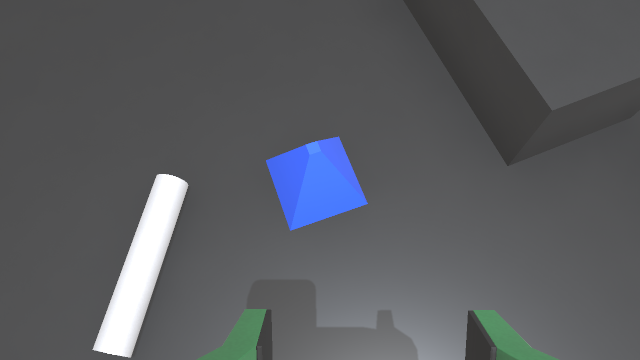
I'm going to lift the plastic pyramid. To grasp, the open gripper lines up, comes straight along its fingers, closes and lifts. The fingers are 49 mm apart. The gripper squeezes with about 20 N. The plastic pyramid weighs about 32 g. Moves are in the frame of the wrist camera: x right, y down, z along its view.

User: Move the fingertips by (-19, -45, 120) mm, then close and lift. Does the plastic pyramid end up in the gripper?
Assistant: No
